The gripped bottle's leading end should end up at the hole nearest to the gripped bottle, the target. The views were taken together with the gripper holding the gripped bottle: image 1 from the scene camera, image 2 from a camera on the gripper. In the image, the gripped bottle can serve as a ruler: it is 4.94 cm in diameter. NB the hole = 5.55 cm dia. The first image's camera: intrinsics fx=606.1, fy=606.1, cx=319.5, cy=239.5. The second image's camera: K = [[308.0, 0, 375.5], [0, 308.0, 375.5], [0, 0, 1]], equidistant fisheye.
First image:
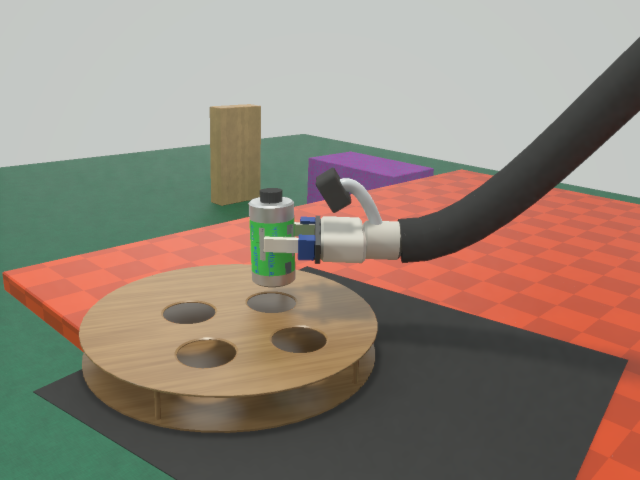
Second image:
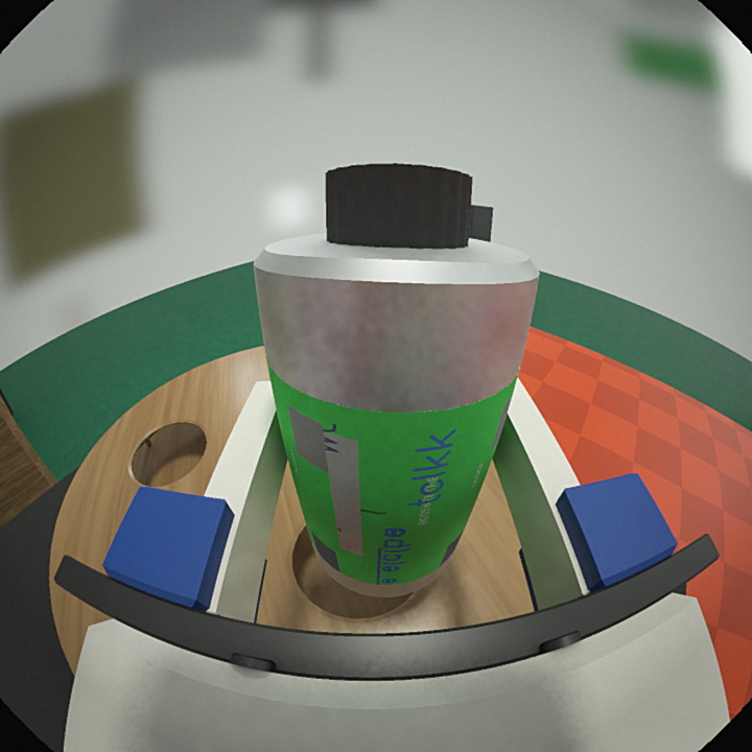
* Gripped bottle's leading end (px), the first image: [273, 279]
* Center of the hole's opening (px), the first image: [271, 301]
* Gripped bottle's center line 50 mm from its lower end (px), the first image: [272, 237]
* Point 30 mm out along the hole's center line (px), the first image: [272, 277]
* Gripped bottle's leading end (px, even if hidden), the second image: [384, 534]
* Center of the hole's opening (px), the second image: [357, 555]
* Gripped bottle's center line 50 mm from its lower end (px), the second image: [390, 428]
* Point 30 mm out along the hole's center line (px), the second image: [352, 520]
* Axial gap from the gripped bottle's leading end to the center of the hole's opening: 22 mm
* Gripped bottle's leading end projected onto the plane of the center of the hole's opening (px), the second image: [383, 557]
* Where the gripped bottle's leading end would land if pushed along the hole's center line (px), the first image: [273, 298]
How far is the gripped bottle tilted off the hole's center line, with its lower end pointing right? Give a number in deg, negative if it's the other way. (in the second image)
-1
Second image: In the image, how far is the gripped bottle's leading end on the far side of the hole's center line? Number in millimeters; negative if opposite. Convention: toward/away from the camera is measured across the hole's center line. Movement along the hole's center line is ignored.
-2
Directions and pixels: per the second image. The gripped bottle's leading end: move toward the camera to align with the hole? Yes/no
No
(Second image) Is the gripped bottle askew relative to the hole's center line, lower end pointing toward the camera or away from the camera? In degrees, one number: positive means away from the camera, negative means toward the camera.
-3
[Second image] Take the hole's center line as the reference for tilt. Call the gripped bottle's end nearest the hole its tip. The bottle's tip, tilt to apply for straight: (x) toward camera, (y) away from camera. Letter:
y
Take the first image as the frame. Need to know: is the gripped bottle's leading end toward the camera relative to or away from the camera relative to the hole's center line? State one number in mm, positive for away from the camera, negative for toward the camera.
+10
